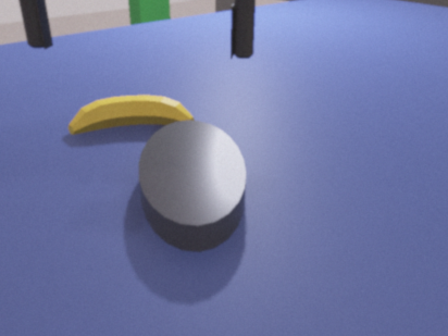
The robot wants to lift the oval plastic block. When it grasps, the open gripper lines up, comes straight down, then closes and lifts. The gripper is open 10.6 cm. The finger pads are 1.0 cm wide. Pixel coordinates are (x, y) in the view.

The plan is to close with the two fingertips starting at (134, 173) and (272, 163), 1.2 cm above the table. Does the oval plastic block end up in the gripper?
Yes
